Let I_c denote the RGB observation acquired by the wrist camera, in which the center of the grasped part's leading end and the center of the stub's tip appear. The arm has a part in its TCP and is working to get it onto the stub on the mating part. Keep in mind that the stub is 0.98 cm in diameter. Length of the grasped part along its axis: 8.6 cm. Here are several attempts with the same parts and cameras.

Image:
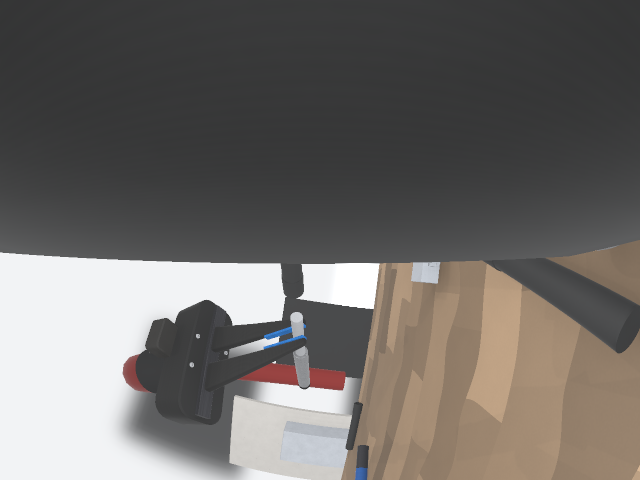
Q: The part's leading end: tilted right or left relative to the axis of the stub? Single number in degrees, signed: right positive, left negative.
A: 0
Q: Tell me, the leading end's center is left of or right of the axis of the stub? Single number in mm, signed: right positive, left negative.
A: 0.0
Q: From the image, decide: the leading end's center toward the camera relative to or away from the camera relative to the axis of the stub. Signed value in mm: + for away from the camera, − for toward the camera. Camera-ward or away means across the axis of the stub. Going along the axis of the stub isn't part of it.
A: 0.0
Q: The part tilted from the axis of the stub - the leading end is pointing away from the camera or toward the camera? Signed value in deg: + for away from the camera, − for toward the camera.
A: 0
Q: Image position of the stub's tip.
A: (296, 317)

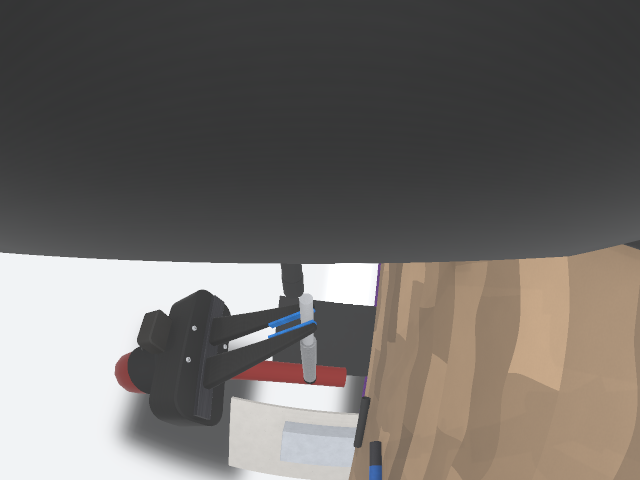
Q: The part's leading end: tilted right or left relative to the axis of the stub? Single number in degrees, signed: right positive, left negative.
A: 0
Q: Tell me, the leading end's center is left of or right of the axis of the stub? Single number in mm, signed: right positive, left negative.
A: -8.1
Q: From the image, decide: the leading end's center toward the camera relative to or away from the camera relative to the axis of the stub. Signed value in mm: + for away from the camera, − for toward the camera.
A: 2.5
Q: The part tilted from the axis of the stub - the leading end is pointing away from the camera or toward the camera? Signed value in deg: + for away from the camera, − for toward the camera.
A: 0
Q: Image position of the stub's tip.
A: (306, 298)

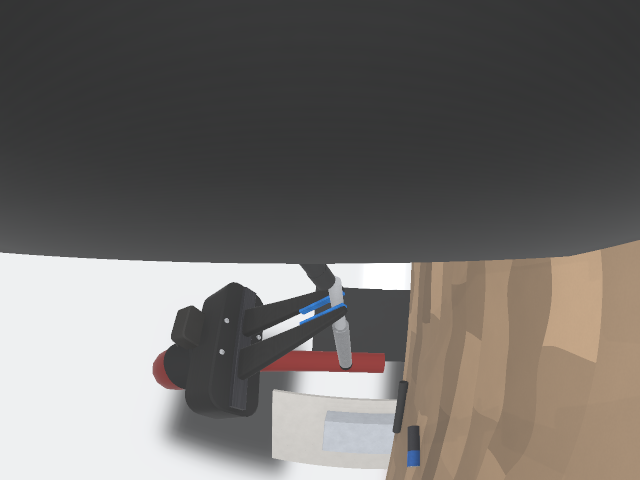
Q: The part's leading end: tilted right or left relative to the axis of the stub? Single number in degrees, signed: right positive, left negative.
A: 17
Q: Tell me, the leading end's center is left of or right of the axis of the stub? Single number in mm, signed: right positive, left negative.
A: -5.5
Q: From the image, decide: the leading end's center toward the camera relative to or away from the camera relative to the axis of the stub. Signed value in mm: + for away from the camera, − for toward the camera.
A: -0.7
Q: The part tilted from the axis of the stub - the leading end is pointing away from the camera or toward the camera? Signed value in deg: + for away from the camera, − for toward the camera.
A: 2
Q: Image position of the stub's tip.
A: (334, 281)

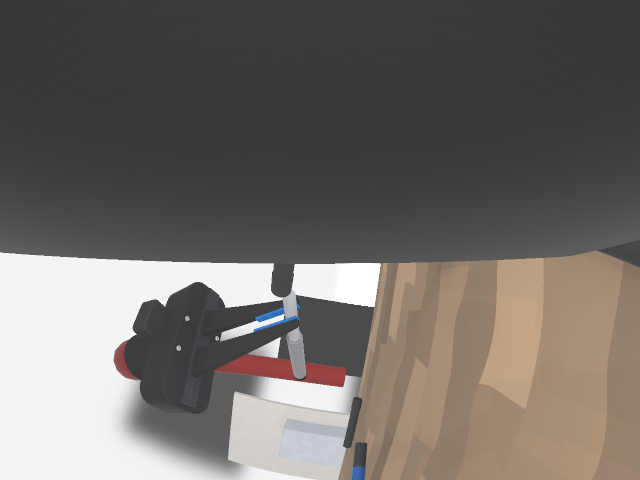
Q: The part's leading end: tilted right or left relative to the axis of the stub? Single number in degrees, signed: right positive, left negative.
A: -9
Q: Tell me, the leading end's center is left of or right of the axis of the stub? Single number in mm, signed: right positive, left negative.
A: -4.7
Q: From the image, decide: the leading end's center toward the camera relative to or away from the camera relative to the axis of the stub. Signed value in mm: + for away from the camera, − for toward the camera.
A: -1.1
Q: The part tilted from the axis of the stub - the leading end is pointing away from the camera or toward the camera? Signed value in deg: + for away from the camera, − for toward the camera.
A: 2
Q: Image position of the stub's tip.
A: (288, 294)

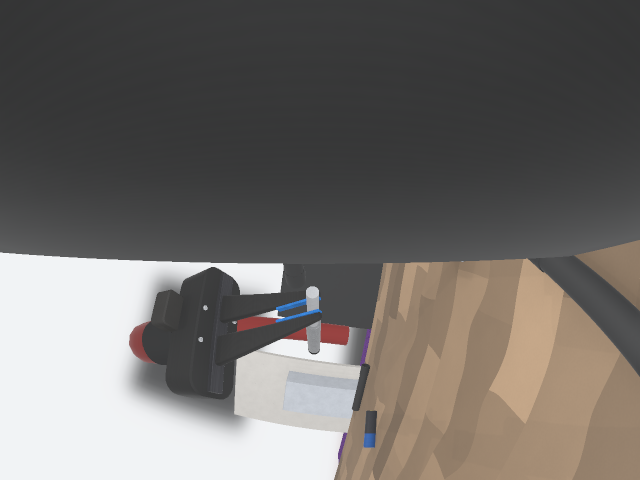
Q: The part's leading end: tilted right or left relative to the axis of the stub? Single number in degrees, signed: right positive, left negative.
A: 1
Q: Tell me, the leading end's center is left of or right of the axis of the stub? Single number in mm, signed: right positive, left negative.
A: -11.0
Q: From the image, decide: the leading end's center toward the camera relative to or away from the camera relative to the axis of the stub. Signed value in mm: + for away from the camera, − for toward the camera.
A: 5.0
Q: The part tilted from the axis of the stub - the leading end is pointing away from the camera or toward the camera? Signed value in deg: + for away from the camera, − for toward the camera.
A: 0
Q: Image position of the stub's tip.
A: (312, 292)

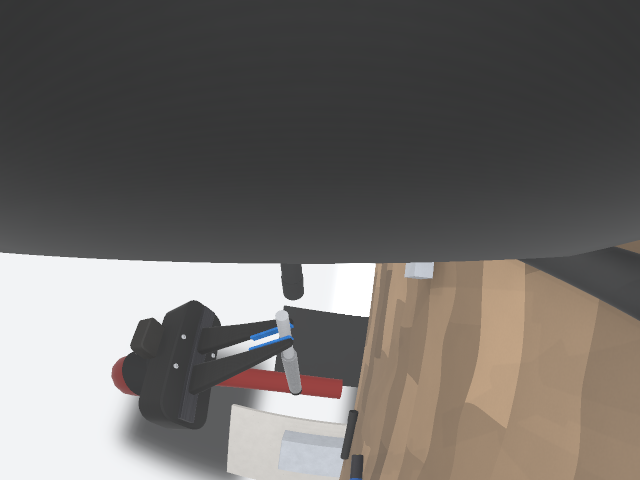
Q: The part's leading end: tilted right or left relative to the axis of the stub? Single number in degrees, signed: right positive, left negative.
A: 0
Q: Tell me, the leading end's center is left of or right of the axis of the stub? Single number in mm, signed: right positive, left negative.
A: 10.4
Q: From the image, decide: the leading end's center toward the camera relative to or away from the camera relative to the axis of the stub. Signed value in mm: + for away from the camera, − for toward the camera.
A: 2.3
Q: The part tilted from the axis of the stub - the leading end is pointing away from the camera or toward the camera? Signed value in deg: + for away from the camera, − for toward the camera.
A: 0
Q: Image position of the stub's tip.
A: (281, 315)

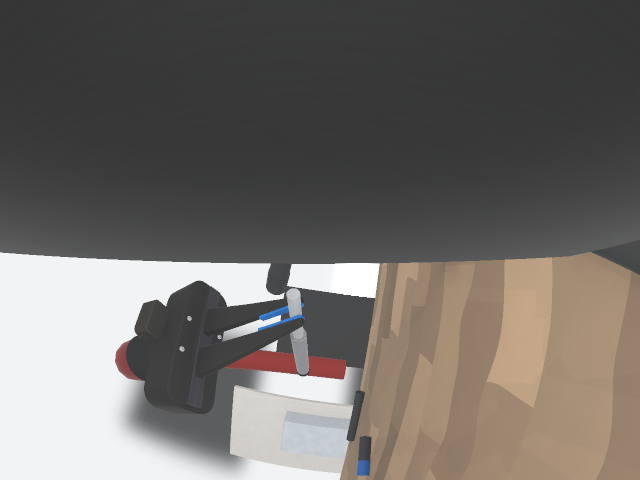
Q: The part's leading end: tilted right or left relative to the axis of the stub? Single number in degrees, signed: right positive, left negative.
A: -13
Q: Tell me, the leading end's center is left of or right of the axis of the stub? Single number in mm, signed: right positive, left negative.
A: -11.1
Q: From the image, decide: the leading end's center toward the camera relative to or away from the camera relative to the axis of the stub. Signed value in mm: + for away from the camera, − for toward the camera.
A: 2.5
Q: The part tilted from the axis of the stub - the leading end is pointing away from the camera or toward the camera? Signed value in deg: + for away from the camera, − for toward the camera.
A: 3
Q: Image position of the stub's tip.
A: (293, 293)
